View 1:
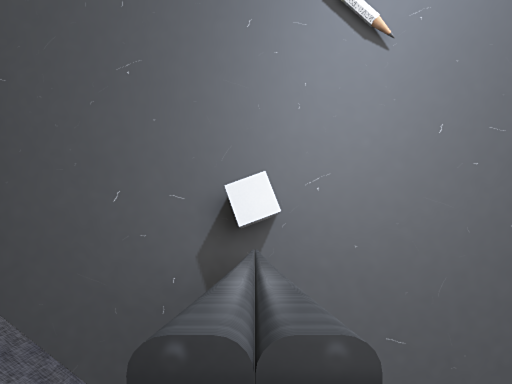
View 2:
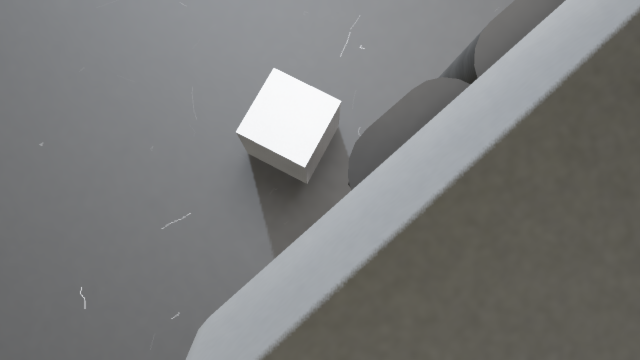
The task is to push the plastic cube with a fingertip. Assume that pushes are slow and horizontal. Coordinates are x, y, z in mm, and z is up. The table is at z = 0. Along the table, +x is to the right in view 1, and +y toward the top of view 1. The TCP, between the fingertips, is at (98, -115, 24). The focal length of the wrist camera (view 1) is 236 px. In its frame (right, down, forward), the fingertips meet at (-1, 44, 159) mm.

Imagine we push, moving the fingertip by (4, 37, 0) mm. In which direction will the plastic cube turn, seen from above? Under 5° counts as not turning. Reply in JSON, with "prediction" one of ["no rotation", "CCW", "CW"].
{"prediction": "CCW"}

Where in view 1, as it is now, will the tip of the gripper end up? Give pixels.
(260, 202)
